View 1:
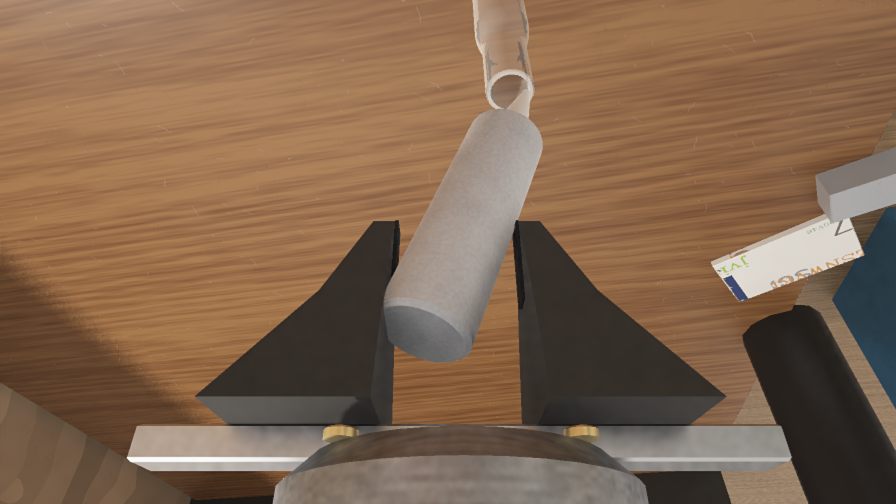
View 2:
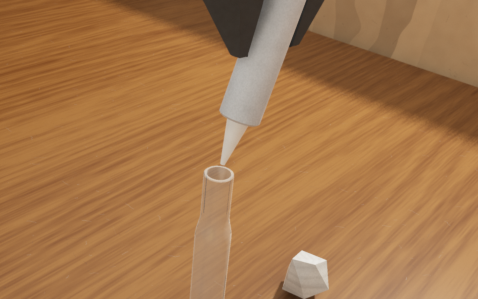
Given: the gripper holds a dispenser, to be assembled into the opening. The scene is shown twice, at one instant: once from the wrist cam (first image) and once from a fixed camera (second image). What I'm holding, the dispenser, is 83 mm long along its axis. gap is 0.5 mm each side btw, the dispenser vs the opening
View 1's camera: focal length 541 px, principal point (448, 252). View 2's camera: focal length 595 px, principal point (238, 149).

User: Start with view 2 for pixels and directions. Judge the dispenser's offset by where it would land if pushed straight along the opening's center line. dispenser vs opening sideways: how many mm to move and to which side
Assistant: 1 mm, left

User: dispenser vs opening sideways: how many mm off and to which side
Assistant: 1 mm, right

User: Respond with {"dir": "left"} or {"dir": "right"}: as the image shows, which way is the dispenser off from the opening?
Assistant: {"dir": "right"}

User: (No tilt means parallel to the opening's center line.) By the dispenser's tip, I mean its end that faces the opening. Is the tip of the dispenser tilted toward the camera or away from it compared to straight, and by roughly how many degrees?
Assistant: Toward the camera, 12.9°

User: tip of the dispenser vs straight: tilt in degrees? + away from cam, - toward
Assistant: -12.9°

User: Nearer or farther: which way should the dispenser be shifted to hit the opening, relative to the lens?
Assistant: Farther

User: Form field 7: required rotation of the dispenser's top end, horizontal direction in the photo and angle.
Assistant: Left, 13.7°
